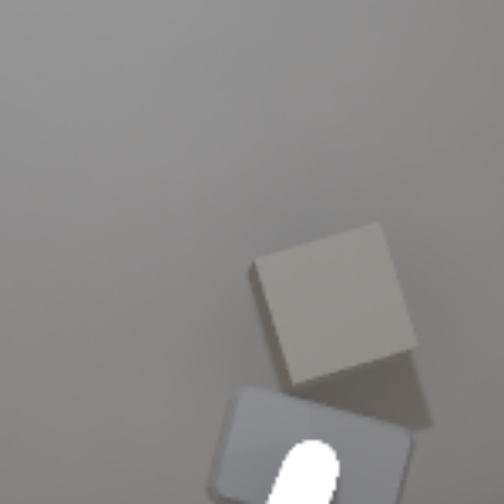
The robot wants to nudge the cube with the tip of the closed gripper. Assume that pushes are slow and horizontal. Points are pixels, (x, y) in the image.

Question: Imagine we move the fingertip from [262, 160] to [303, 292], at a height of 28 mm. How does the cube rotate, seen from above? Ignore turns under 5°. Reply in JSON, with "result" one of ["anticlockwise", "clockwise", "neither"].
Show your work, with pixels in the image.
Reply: In the image, it goes mostly down.
The center of mass is at [330, 309].
The push's line passes left of the center of mass.
Pushing down, left of the center of mass, turns it counterclockwise.
Answer: {"result": "anticlockwise"}
